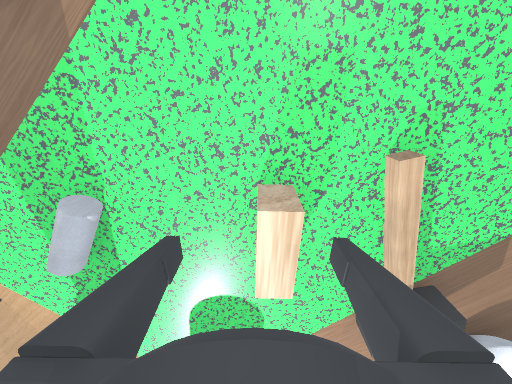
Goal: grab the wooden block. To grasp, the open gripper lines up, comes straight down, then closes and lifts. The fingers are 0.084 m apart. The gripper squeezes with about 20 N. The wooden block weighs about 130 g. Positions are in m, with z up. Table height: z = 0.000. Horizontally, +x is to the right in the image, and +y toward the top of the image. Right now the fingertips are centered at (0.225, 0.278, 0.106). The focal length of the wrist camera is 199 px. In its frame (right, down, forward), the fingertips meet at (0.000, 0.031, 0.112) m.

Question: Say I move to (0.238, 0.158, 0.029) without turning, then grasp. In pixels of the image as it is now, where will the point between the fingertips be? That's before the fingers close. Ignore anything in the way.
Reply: (267, 286)

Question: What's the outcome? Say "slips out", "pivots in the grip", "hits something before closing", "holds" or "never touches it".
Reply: never touches it

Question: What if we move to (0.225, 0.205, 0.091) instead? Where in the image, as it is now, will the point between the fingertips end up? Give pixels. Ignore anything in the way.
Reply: (256, 310)

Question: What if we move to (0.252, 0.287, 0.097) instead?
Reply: (302, 226)

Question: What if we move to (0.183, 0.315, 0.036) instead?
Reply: (204, 153)

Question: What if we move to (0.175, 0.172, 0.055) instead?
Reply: (206, 297)
